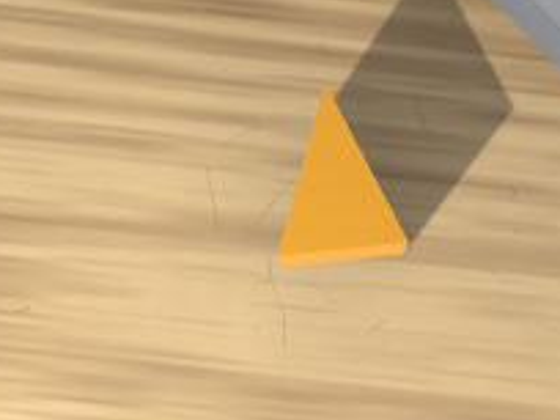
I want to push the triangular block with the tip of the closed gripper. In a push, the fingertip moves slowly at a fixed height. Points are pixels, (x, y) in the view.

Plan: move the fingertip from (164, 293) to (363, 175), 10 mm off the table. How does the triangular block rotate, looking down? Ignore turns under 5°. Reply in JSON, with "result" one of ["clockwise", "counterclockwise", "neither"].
{"result": "neither"}
